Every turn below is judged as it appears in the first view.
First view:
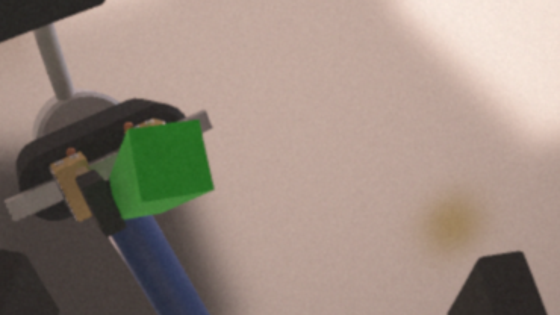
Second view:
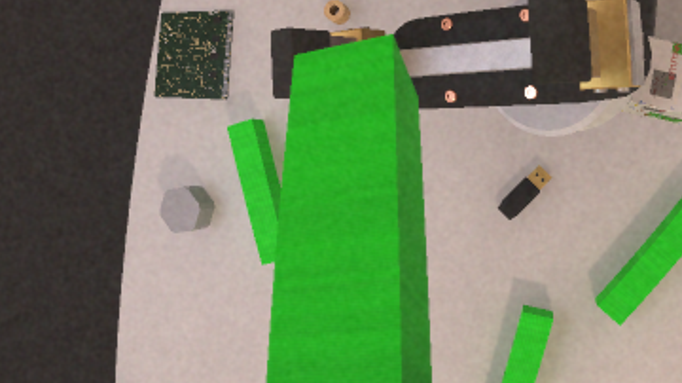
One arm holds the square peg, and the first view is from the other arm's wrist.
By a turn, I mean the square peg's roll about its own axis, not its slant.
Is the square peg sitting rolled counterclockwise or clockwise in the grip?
clockwise
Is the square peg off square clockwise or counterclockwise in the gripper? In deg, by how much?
17° clockwise
